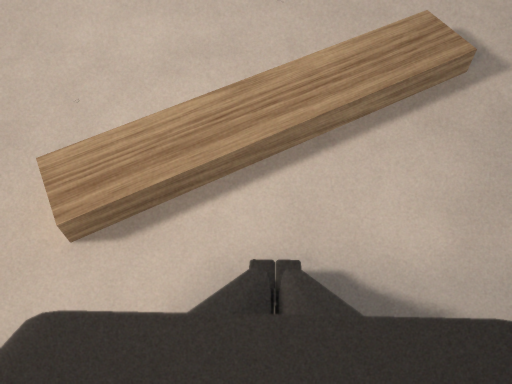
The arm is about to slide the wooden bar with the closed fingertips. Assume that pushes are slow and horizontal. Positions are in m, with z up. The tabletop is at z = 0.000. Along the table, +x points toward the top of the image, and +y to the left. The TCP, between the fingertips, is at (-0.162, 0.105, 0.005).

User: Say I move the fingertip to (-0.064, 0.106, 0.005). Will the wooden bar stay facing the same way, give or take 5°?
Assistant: No.

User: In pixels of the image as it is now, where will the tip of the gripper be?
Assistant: (266, 72)

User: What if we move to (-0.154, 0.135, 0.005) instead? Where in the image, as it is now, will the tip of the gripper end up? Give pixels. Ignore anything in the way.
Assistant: (185, 253)

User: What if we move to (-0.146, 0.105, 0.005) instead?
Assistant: (274, 232)

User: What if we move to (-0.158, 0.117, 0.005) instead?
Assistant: (238, 264)
